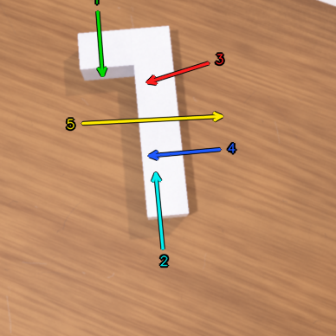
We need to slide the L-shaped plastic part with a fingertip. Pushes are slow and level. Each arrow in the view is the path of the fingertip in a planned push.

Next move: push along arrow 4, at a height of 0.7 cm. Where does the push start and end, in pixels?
From (219, 149) to (149, 155)

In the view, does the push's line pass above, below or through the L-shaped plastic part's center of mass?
Below it

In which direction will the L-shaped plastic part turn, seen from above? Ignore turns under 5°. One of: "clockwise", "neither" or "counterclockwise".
clockwise
